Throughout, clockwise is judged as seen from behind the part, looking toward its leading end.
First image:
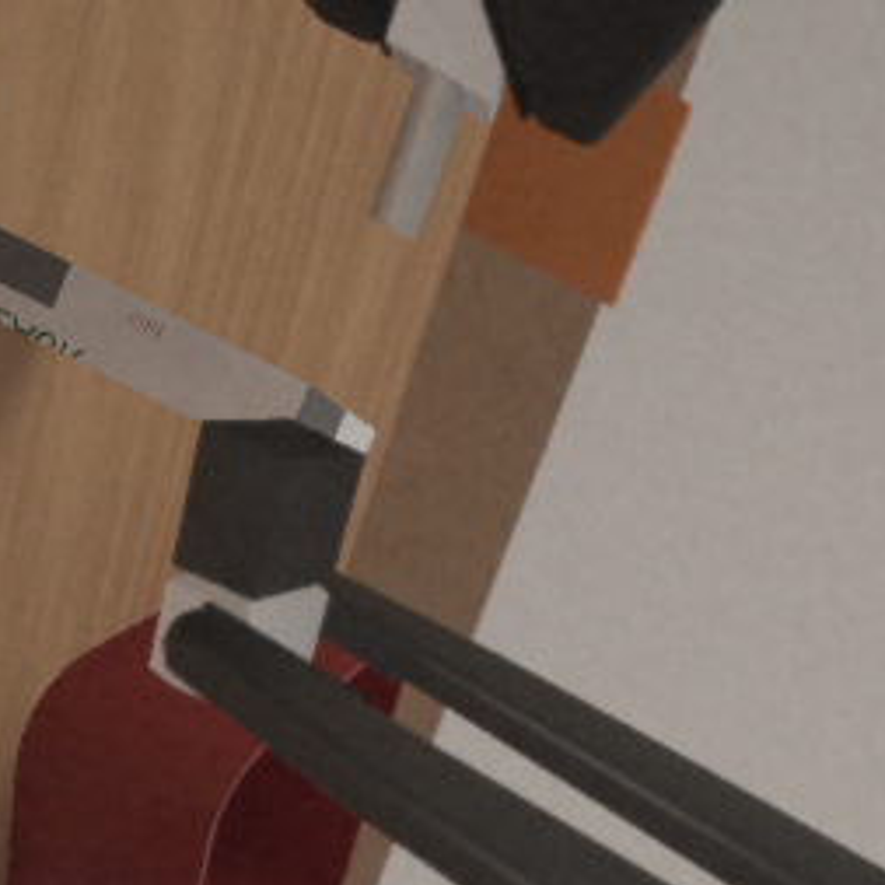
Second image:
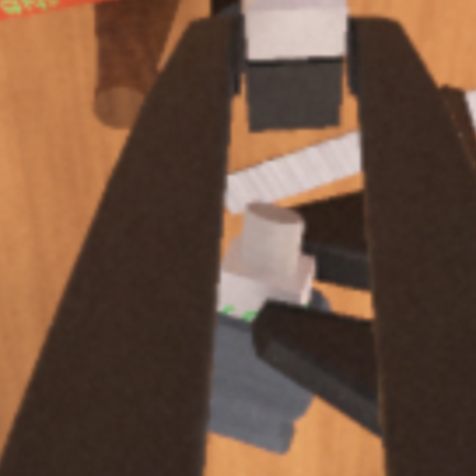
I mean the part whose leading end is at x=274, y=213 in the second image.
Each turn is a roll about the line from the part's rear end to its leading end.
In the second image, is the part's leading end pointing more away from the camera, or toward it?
Toward
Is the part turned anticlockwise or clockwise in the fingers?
Anticlockwise
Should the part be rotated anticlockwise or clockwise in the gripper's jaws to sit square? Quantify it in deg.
Clockwise, 22.1 degrees
